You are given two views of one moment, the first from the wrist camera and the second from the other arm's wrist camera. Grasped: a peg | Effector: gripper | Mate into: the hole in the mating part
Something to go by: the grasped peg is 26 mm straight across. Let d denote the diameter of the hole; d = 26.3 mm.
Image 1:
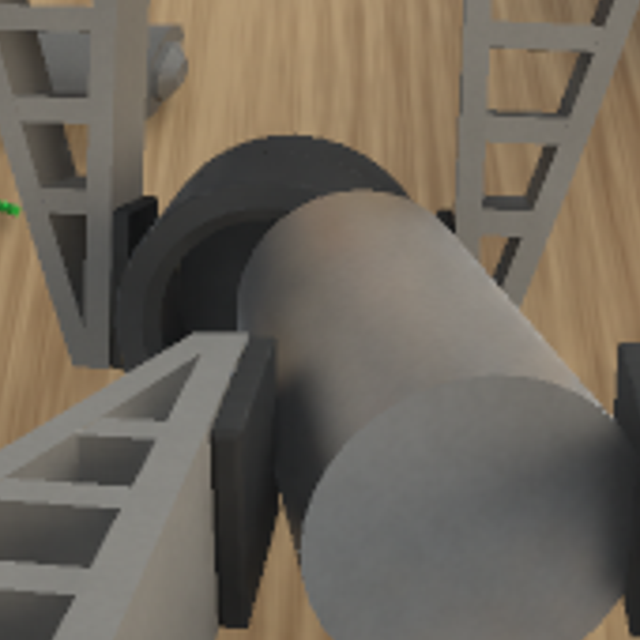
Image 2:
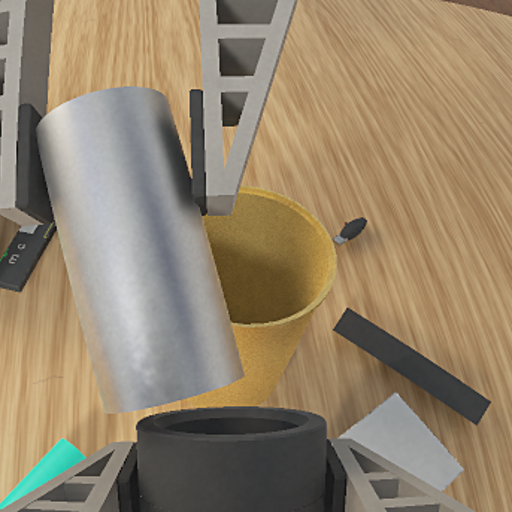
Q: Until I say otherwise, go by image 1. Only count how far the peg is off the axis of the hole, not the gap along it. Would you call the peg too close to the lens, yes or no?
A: Yes

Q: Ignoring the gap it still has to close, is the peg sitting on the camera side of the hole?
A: Yes

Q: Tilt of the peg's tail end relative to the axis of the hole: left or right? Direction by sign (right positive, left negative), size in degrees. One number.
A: +13

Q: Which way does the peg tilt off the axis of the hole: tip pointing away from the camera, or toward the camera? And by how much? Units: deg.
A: Away, 4°

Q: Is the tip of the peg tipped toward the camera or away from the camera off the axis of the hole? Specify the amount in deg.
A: Away, 4°
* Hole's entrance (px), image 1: (269, 334)
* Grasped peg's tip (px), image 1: (356, 307)
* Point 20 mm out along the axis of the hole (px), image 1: (244, 403)
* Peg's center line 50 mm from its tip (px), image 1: (468, 520)
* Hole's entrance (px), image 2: (231, 419)
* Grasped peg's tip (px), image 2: (174, 393)
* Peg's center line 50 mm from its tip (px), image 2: (106, 135)
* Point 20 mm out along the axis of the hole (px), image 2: (229, 314)
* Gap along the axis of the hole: 6.0 mm
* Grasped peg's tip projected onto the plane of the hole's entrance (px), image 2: (175, 425)
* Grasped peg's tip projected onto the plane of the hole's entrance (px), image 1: (360, 289)
